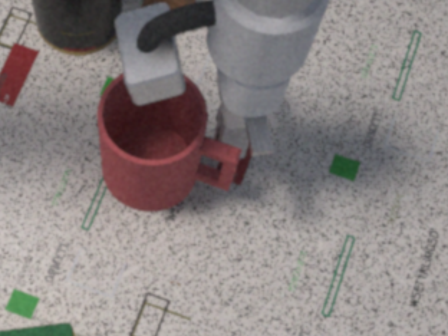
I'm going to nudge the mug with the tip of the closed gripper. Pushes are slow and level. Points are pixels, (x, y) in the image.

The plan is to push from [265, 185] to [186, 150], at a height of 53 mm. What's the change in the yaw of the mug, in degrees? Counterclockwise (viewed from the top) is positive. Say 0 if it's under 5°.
0
